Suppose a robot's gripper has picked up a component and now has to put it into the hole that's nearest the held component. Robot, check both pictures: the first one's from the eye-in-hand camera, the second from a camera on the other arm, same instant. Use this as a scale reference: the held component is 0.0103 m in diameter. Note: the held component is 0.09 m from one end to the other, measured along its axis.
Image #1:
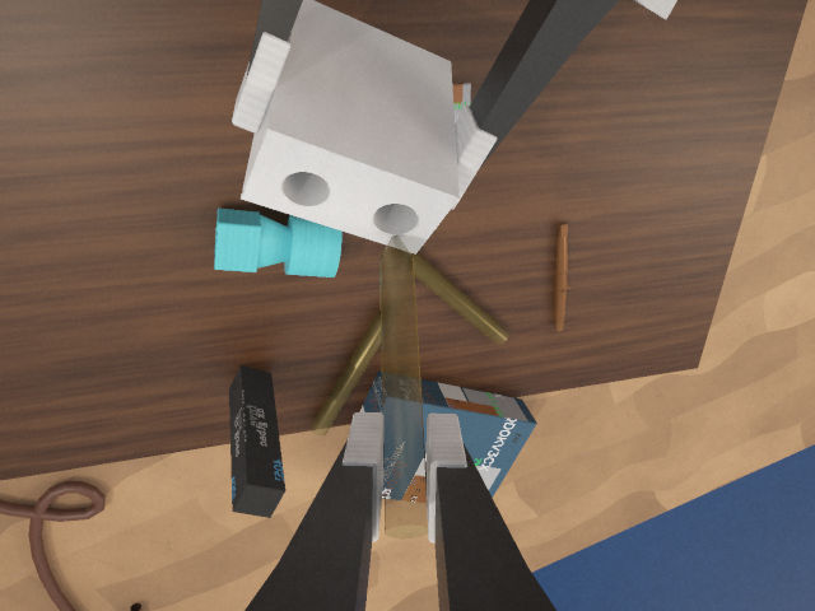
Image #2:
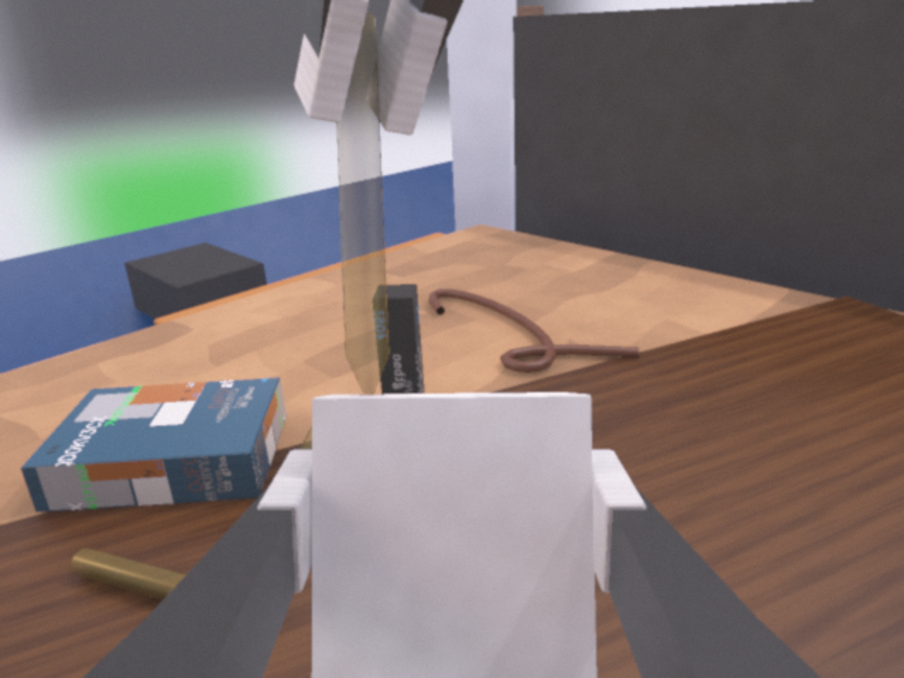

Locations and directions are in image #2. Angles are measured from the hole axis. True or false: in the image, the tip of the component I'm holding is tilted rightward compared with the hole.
True

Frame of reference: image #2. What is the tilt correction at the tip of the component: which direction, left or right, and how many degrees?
Left, 2°

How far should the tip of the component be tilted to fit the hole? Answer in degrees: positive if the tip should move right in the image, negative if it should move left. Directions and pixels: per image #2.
-2°

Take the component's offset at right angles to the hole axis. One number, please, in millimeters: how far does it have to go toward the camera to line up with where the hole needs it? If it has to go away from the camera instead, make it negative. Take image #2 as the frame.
+7.2 mm

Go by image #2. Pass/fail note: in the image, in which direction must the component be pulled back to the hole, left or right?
Right

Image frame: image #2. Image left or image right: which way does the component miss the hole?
Image left
